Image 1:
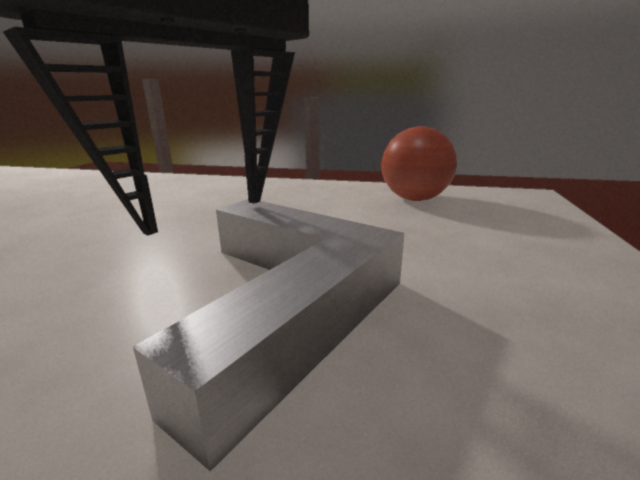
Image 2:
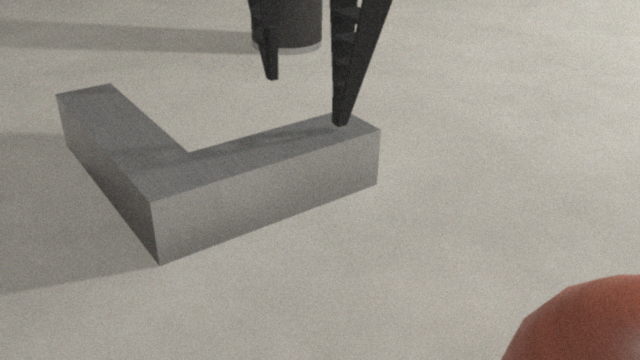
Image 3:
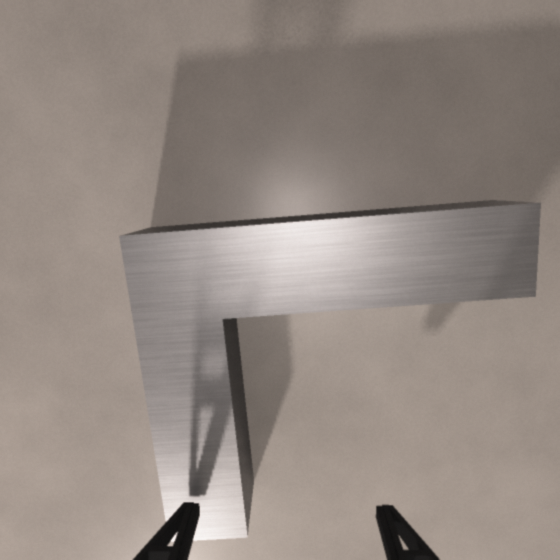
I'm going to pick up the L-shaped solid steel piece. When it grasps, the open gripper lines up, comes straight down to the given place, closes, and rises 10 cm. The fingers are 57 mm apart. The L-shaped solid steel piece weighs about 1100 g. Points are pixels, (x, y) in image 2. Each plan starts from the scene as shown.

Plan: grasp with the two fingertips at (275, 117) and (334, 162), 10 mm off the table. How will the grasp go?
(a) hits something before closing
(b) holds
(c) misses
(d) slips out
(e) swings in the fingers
a

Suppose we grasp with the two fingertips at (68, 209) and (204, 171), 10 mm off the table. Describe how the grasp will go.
It's held firmly, and lifts cleanly.
